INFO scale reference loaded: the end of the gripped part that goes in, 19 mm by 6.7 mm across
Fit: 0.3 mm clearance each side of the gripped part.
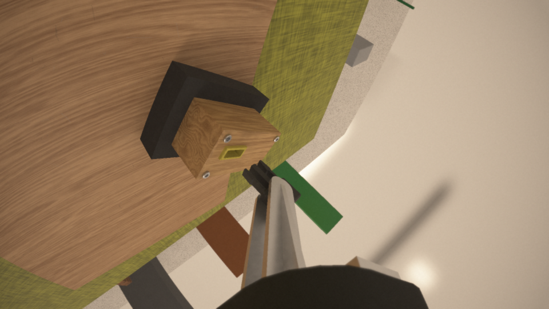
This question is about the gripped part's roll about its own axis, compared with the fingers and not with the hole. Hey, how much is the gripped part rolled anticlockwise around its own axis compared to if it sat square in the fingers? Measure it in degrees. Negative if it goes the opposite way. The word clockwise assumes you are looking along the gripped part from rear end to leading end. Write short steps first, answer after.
Across its leading end, its midline runs from x=243, y=172 to x=259, y=162
Square in the fingers, that would run from x=244, y=168 to x=257, y=165
So it's rolled about 23° anticlockwise
So: 23
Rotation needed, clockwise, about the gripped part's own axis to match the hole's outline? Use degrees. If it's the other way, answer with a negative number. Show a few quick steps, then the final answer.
Across its leading end, its midline runs from x=243, y=172 to x=259, y=162
Matched to the hole, that would run from x=244, y=168 to x=257, y=165
So it's rolled about 23° anticlockwise
So: 23
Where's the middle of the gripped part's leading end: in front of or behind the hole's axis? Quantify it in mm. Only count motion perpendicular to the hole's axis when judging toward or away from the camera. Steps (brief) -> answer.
Leading end at x=251, y=167, hole at x=234, y=153
Gap along the axis ≈ 15.1 mm
Pushed straight in, it lands at x=238, y=153
Its miss has a component of 2.7 px away from the viewer
Scale that way ≈ 0.6 px/mm
Offset = 2.7 / 0.6 = 4.5 mm
So: behind, 4.5 mm
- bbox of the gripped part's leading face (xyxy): [241, 159, 261, 174]
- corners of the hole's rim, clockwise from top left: x=228, y=150, x=244, y=149, x=240, y=156, x=223, y=158
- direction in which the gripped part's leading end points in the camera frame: [-0.69, -0.66, 0.29]
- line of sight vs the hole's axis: 63°
